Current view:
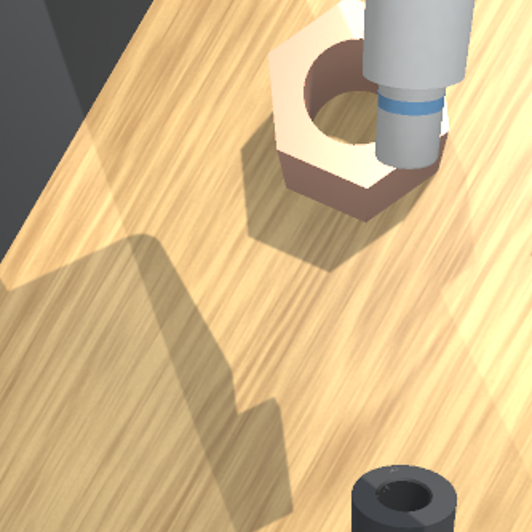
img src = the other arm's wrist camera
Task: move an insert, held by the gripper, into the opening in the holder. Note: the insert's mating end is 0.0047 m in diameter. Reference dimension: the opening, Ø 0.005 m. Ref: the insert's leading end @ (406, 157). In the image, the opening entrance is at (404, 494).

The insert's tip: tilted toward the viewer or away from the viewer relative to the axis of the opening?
Away

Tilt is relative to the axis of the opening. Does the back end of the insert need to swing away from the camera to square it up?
Yes
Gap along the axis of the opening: 29.9 mm

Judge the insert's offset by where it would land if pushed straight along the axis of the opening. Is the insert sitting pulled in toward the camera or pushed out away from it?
Pushed out away from the camera, 1.9 mm.
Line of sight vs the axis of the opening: 53.7°
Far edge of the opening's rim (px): (404, 479)
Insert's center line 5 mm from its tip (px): (412, 84)
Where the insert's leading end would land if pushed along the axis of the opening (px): (390, 481)
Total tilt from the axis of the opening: 11.6°
